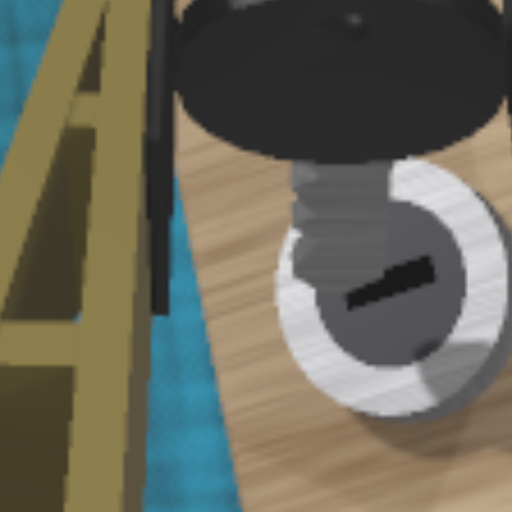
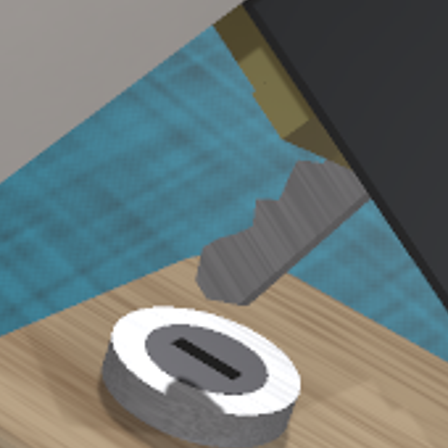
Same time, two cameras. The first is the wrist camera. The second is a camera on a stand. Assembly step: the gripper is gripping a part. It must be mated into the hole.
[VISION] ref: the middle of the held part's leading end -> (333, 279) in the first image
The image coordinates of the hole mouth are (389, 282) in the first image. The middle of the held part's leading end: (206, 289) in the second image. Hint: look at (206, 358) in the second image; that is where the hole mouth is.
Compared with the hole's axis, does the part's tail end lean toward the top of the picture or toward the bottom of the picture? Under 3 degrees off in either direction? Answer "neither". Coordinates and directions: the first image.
up
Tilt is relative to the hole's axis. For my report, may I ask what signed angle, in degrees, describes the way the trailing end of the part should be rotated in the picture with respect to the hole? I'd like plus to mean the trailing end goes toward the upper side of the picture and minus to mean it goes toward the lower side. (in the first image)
-23°
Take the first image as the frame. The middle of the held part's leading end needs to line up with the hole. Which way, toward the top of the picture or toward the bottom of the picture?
up
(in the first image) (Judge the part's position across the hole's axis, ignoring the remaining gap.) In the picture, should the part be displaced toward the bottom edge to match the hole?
No
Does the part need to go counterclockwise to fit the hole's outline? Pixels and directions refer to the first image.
Yes
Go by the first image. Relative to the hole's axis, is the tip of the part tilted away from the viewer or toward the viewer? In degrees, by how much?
14 degrees away
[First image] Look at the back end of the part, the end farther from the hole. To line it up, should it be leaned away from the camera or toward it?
Away
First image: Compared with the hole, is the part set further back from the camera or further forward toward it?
Further back
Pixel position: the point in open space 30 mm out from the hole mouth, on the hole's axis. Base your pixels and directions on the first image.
(254, 206)
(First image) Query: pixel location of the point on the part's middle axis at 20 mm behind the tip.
(337, 168)
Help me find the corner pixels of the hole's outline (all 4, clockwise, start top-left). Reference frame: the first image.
(341, 283), (430, 253), (437, 281), (348, 310)
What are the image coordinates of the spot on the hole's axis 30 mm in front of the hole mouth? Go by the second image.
(284, 125)
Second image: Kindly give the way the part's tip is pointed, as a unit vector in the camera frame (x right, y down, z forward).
[-0.64, 0.60, 0.47]
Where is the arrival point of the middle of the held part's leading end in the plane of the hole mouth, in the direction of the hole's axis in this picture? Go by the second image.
(186, 350)
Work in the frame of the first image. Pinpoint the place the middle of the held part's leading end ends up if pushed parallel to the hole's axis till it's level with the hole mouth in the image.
(367, 297)
